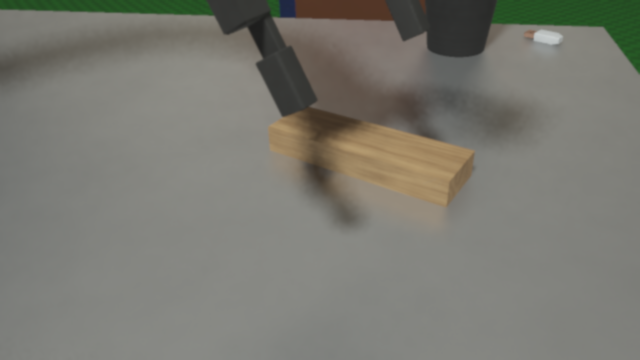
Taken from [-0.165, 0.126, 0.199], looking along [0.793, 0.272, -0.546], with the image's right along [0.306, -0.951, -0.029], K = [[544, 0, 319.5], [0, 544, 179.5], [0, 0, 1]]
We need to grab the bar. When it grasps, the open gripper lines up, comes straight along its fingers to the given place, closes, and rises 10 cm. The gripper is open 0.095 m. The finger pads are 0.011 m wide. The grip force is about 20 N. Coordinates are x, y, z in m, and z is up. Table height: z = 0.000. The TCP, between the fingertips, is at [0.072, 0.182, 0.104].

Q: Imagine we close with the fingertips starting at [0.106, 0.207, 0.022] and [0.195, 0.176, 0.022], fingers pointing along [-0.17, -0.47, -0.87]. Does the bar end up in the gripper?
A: No

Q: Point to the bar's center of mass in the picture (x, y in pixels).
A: [366, 150]
